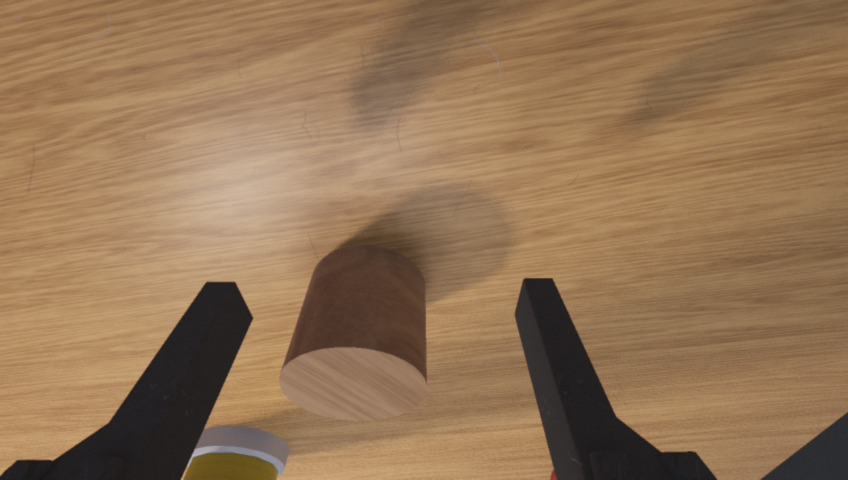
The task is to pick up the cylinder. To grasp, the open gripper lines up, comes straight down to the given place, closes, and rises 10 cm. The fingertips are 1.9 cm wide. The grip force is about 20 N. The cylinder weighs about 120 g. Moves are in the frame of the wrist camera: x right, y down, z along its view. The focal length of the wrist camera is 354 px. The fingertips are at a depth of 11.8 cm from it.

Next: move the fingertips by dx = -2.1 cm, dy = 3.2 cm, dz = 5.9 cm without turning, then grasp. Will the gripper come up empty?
No
